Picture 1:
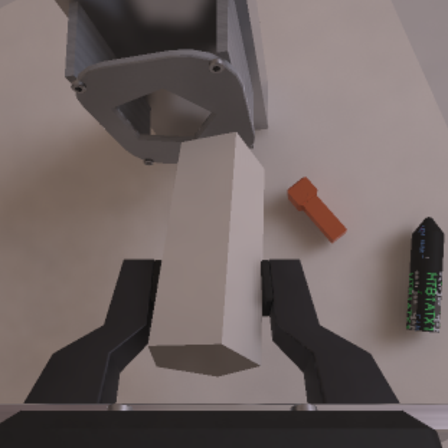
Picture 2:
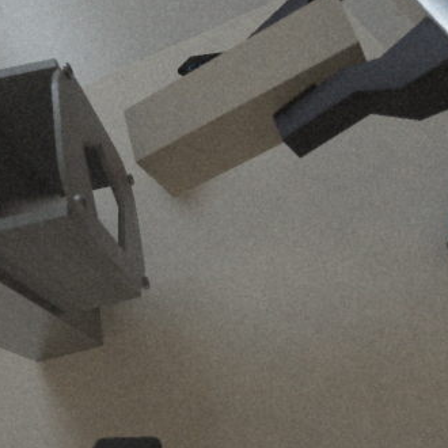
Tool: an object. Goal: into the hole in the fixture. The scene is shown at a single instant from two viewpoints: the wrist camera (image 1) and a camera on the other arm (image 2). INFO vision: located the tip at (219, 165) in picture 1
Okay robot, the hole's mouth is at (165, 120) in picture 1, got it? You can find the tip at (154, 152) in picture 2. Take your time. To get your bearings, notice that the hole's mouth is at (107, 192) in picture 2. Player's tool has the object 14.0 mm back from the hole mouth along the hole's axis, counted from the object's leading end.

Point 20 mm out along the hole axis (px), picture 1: (163, 176)
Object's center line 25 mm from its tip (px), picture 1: (213, 222)
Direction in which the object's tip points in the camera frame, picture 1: [0.08, -0.88, 0.48]
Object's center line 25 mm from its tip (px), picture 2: (220, 117)
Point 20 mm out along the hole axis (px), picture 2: (175, 177)
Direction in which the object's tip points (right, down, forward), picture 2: [-0.88, 0.39, 0.26]
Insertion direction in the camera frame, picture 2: [-0.97, 0.24, -0.08]
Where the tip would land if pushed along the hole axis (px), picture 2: (112, 162)
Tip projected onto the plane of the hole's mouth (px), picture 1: (219, 128)
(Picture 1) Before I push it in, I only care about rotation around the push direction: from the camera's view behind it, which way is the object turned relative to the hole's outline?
Clockwise
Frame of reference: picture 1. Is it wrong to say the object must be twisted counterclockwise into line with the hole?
No
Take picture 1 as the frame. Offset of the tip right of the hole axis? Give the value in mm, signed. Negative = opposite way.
19.2
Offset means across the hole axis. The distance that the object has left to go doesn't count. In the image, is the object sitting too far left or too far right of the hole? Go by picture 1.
Right
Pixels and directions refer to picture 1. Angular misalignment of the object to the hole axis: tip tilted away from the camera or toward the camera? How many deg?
Away, 21.3°
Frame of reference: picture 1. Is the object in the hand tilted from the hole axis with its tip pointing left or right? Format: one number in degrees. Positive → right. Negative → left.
5.2
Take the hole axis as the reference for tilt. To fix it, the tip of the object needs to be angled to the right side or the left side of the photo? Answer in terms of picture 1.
It needs to be angled to the left side.
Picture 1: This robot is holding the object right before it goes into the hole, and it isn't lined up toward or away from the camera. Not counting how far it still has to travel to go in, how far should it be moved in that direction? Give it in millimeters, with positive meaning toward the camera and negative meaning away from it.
+3.8 mm
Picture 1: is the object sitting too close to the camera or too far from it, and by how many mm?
too far from the camera, 3.8 mm
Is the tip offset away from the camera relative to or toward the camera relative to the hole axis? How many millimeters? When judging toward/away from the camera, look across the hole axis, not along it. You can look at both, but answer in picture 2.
Away, 17.6 mm
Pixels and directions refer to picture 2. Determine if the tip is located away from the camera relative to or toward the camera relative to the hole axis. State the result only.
Away
